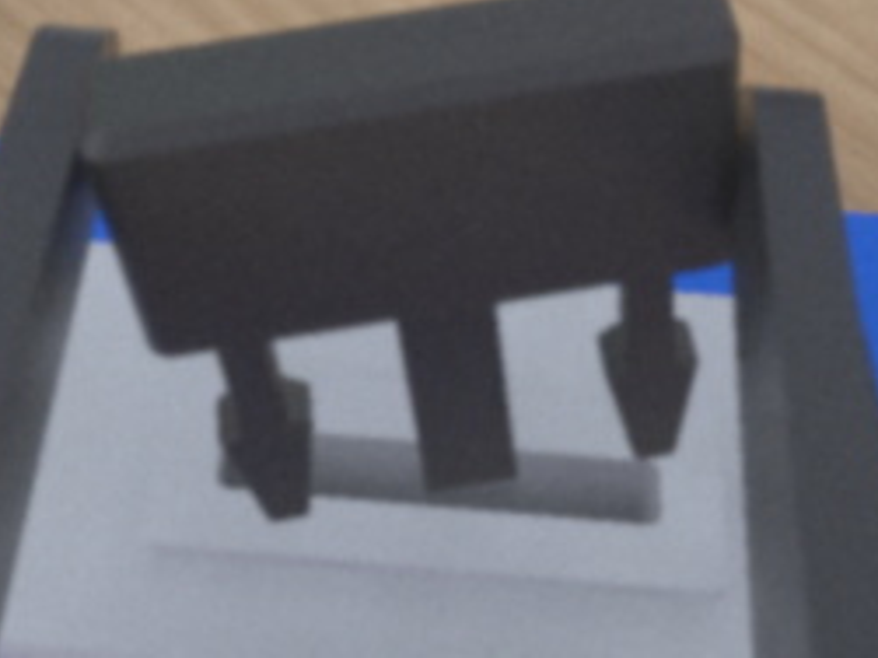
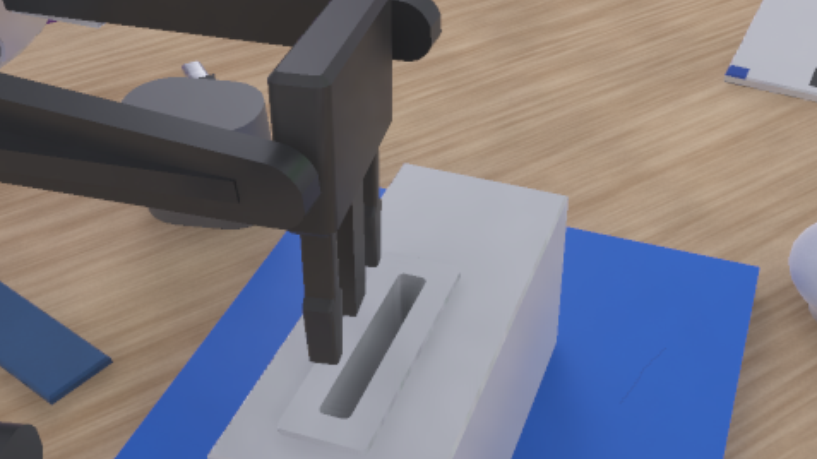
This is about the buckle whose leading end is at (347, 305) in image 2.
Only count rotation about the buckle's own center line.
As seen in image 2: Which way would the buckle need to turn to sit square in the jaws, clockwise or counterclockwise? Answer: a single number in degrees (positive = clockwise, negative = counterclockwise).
10.8
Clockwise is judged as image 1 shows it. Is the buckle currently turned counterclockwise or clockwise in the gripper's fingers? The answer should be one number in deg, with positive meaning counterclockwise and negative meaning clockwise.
10.8
